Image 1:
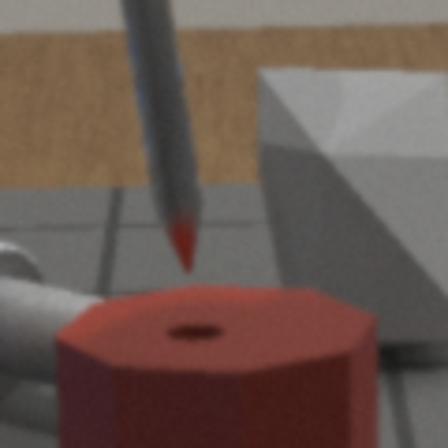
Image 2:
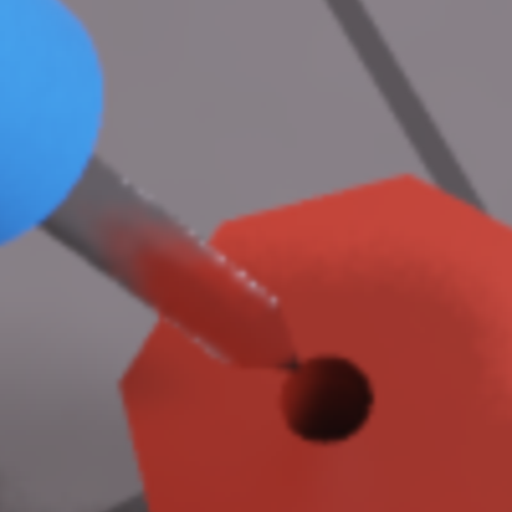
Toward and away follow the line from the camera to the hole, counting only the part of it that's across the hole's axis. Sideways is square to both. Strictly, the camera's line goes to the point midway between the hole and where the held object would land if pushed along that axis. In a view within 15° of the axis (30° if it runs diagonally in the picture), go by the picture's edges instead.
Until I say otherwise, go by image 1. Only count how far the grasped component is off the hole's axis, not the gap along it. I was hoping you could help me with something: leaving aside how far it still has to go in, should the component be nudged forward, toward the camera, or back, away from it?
back

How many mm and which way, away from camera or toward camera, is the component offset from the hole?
0.8 mm toward the camera.

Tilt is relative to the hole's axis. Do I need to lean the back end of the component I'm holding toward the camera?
No.

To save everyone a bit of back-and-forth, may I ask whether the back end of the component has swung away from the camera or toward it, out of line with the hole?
Toward

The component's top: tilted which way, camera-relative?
Toward the camera.

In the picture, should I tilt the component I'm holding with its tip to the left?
Yes

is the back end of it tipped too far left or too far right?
left
